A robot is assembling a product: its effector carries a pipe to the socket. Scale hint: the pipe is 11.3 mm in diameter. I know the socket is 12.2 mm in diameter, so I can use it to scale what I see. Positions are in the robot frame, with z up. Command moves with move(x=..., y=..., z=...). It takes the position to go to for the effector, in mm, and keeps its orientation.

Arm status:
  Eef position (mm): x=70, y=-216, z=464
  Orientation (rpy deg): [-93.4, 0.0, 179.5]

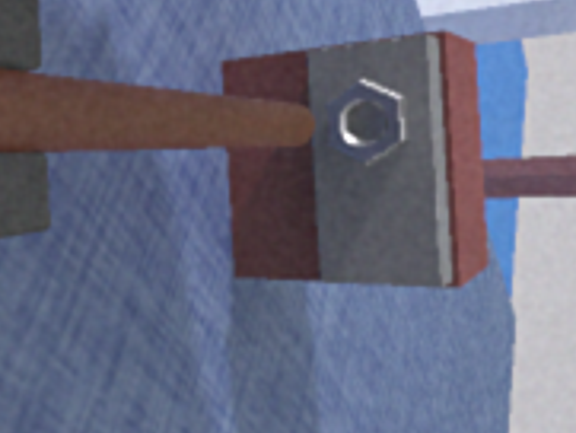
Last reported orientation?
[-93.4, 0.0, 179.5]
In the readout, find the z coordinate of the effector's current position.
464
